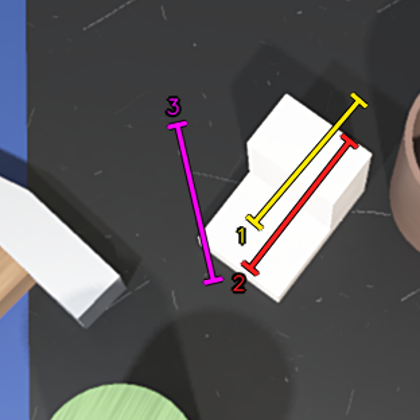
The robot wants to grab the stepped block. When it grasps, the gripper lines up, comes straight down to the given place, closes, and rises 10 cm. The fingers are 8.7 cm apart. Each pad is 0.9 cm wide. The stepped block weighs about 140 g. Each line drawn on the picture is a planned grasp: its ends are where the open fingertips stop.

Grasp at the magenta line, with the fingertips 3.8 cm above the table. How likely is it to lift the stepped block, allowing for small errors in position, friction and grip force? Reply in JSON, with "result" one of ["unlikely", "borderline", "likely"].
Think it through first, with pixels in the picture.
Open fingertips: (177, 125) and (213, 280)
Way in: clear.
Between the pads: nothing. They close 2.3 cm short of it.
Answer: {"result": "unlikely"}
